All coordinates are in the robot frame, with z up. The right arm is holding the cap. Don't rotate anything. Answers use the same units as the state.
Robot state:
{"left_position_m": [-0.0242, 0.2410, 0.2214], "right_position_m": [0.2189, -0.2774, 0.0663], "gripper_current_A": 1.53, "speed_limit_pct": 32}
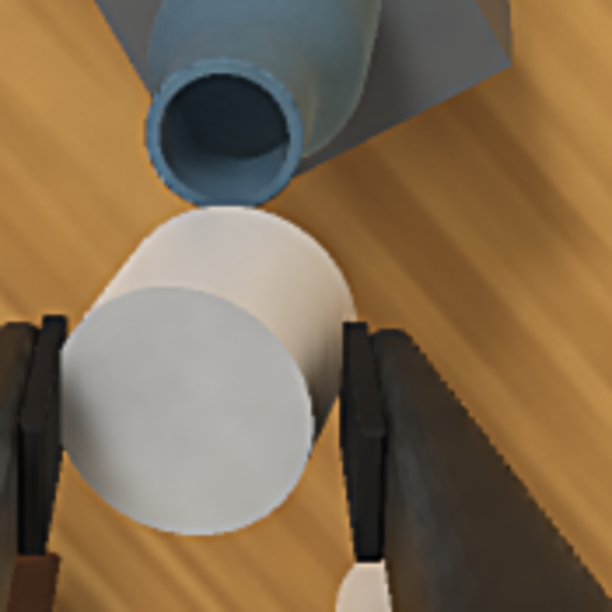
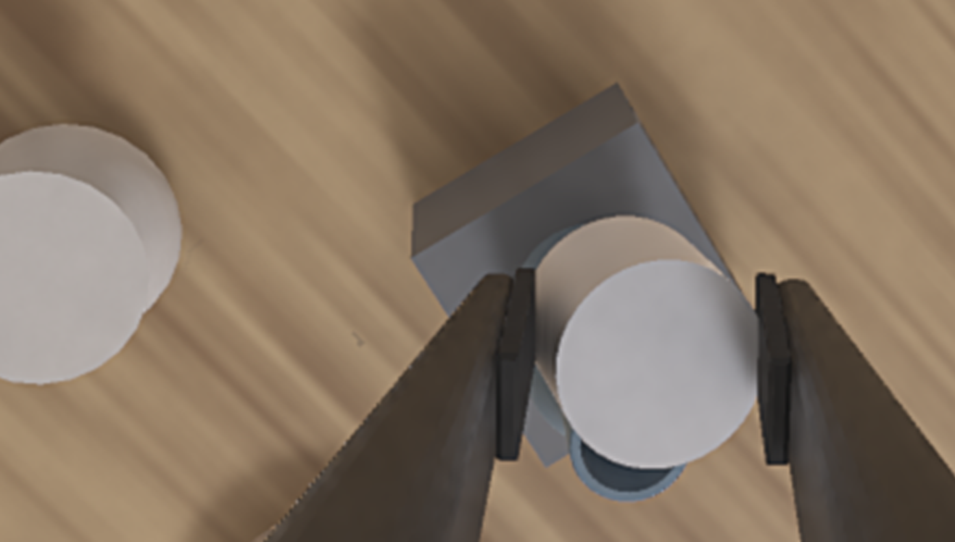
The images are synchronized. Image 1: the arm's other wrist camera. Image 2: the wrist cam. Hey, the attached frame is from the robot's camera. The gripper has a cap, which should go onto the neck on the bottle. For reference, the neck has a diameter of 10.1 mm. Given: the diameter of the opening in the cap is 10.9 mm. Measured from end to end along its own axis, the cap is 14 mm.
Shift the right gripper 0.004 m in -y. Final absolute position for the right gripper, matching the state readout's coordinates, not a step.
[0.2189, -0.2814, 0.0663]

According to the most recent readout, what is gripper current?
1.53 A
